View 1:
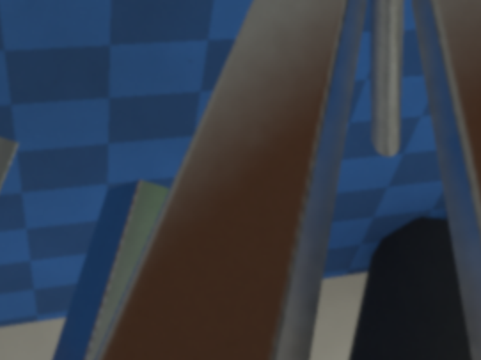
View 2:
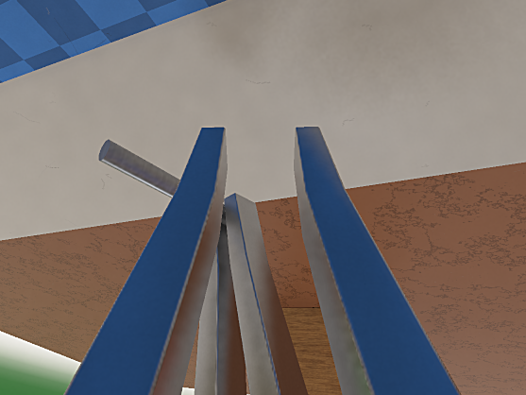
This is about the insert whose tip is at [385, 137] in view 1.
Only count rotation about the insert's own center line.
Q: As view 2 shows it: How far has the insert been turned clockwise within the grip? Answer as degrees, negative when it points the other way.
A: 13

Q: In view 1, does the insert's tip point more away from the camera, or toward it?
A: away

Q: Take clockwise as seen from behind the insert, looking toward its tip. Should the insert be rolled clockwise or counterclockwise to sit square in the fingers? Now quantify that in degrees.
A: clockwise, 13 degrees

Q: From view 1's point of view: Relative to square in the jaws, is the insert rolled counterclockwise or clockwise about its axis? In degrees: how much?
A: counterclockwise, 13 degrees

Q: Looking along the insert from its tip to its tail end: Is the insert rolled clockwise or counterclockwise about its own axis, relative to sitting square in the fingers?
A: clockwise
